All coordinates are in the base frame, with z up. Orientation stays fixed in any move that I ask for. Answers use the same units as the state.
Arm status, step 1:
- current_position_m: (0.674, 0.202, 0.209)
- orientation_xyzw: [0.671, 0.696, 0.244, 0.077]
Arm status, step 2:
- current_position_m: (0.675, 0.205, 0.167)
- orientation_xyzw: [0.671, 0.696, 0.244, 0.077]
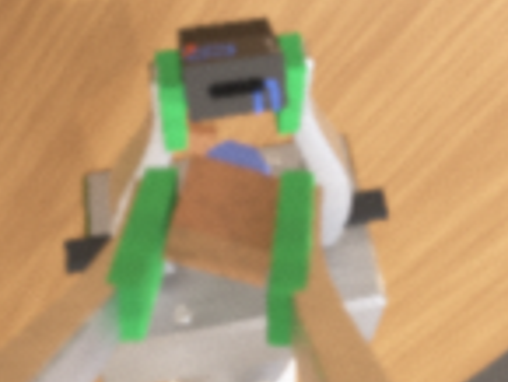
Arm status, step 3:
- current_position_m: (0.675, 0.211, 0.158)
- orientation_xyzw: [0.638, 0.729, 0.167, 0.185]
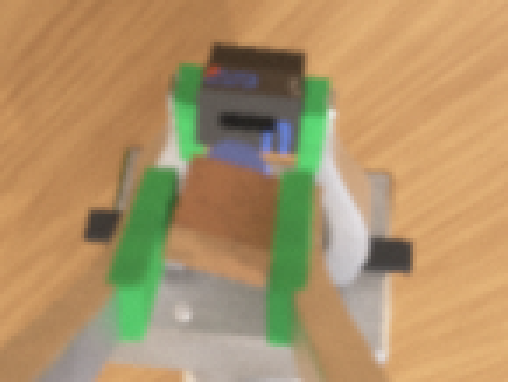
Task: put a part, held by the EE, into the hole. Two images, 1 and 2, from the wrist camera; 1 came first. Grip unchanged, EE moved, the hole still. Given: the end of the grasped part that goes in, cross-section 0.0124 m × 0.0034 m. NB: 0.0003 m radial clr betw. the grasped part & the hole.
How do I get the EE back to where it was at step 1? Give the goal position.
(0.674, 0.202, 0.209)
